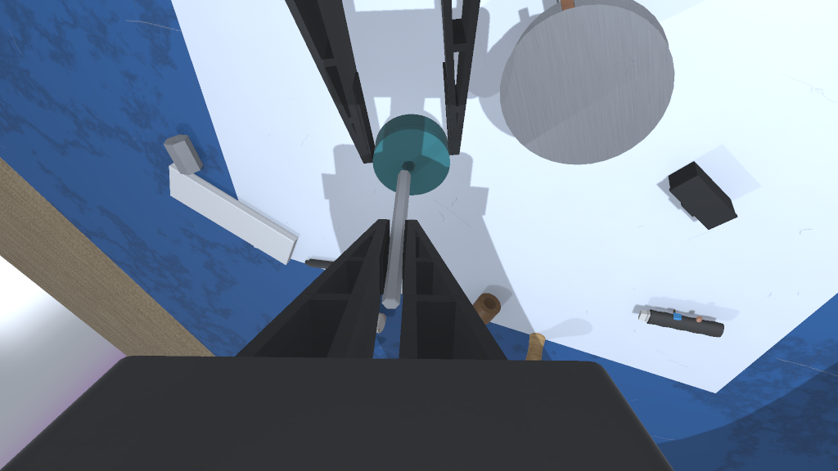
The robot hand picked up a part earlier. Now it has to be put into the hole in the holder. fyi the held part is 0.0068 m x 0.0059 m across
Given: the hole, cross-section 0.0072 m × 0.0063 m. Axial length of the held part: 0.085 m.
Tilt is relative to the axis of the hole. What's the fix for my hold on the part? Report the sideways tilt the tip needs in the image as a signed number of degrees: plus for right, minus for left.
-2°

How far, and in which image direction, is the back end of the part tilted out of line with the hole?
2° to the left

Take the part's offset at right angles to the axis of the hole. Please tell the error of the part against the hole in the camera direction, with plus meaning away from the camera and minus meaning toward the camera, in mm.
+4.8 mm

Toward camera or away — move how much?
4.8 mm toward the camera.

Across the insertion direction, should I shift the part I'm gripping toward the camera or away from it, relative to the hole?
I should shift it toward the camera.

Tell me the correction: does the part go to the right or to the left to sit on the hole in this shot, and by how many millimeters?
To the right, 2.1 millimeters

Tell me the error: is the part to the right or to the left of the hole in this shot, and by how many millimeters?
To the left, 2.1 millimeters

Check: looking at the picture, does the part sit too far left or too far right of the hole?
Too far left
